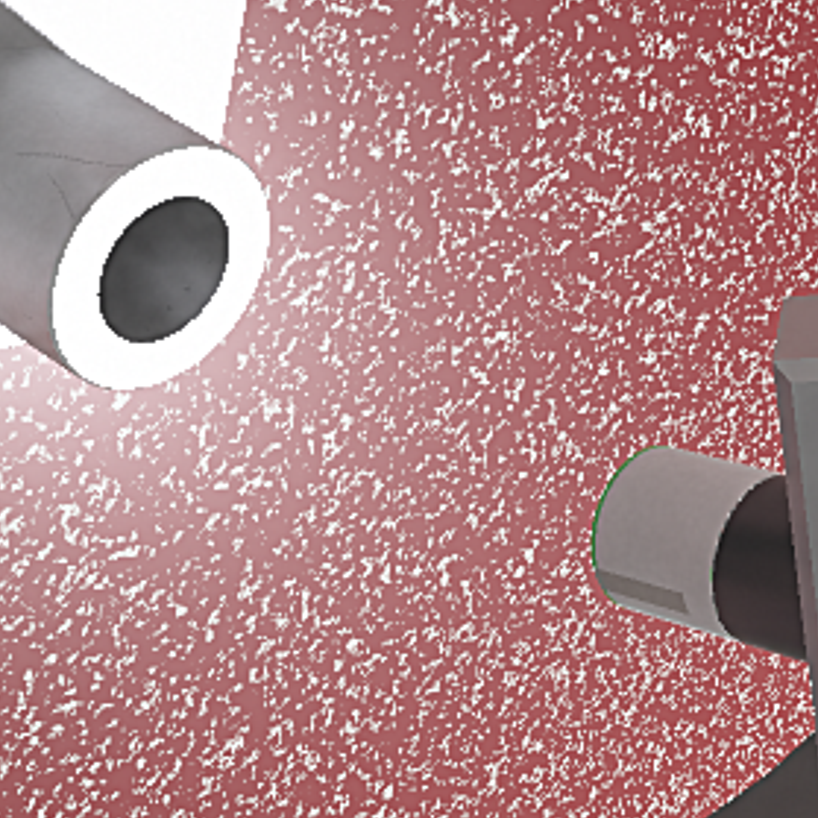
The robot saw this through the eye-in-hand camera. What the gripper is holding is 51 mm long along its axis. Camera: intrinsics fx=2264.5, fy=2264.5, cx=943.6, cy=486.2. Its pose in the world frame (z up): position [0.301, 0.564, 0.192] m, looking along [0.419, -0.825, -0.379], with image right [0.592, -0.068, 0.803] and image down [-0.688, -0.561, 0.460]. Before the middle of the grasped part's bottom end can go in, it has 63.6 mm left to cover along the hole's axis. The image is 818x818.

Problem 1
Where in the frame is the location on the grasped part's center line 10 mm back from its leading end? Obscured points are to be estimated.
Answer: (735, 551)

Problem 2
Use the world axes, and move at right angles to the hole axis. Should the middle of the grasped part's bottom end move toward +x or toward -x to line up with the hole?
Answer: -x

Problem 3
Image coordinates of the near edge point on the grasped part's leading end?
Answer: (596, 499)

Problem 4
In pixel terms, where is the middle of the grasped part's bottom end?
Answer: (647, 526)

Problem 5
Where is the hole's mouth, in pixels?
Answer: (165, 270)

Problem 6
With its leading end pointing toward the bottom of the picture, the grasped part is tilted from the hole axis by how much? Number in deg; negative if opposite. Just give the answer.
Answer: 12

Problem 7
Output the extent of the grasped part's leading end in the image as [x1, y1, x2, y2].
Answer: [587, 444, 703, 608]

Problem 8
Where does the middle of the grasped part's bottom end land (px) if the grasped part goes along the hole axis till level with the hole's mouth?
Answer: (146, 216)

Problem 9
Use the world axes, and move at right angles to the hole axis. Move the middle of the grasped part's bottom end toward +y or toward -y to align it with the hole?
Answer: -y

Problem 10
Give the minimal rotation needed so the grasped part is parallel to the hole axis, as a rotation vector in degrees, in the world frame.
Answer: [17, -7, 0]

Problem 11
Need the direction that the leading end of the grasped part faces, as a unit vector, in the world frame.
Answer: [-0.11, -0.30, -0.95]

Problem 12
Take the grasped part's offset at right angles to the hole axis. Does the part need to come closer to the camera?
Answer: No.

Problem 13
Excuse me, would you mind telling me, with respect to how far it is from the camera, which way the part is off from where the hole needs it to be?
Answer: Too near the camera

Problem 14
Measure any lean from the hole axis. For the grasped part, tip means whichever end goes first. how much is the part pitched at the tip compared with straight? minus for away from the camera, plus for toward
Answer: -14°

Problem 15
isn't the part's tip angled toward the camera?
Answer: no

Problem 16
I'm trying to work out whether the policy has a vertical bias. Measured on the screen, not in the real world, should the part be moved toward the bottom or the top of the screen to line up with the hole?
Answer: Bottom

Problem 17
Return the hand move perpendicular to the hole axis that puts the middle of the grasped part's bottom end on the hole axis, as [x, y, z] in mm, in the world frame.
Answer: [-0.9, -7.2, 0.0]

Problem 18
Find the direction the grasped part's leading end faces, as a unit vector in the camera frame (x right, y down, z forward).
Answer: [-0.81, -0.19, 0.56]
